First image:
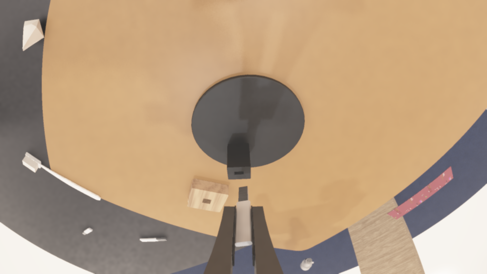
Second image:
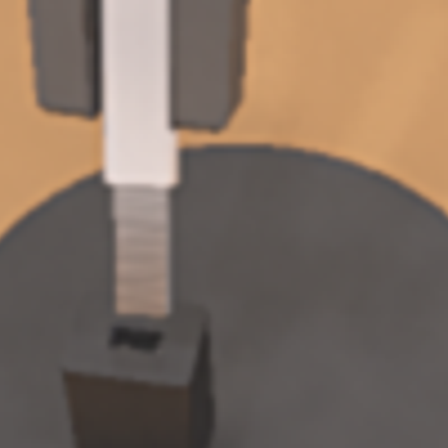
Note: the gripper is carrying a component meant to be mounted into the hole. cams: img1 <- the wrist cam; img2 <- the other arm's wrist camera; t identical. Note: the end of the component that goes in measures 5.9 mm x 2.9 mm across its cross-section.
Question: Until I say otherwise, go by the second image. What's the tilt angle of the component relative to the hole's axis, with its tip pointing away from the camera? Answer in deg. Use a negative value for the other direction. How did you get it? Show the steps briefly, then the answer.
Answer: Tip at [142, 309]
30 mm back along its center line: [140, 69]
If it were straight, that would be at [122, 126]
The difference has a component of 69.5 px further from the camera
At about 6.44 px/mm, that's 69.5 / 6.44 = 10.8 mm
Its rear end leans asin(10.8 / 30) = 21° that way, so its tip points nearer to the camera
Final answer: -21
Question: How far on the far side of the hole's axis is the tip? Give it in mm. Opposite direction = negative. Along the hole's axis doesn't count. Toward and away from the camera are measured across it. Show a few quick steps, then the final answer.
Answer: The second image: tip at [142, 309], hole at [135, 337]
The first image: tip at [243, 188], hole at [239, 173]
Let g be the gap along the axis, d the offset away from the second image's camera, and s the offset to the right in the second image
s ≈ 1.3 mm
In the second image it looks 3.2 mm out along the axis: 0.64 g + 0.77 d = 3.2
In the first image it looks 10.1 mm out along the axis: 0.77 g - 0.61 d - 0.21 s = 10.1
Solving: g = 10.1 mm, d = -4.2 mm
Final answer: -4.2
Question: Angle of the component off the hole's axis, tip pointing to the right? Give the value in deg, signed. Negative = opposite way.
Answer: -5
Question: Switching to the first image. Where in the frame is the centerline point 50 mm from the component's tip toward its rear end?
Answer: [243, 242]
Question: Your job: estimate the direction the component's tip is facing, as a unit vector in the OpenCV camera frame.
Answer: [0.00, -0.32, 0.95]
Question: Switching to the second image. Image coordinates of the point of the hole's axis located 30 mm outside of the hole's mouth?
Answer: [114, 167]
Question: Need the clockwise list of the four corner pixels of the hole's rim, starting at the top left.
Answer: [113, 324], [162, 330], [156, 350], [107, 344]
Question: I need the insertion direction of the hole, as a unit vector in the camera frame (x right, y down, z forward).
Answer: [-0.03, 0.59, 0.81]
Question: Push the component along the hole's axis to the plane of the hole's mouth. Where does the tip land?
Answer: [149, 362]
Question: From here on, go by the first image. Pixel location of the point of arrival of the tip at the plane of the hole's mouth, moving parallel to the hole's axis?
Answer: [243, 176]
